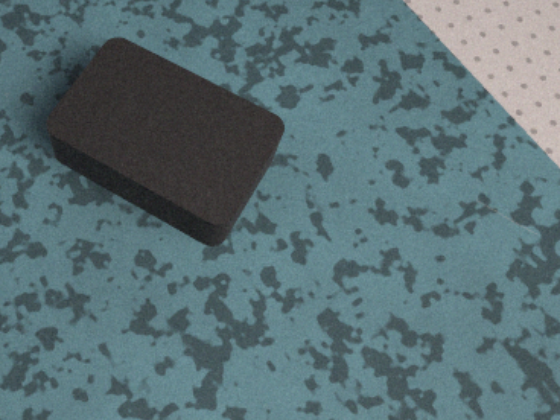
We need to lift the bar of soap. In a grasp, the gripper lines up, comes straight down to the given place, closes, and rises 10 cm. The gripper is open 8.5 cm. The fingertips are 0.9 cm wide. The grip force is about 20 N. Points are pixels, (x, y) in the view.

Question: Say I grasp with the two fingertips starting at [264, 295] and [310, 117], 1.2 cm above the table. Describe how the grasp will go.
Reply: The fingers miss it, and close on air.
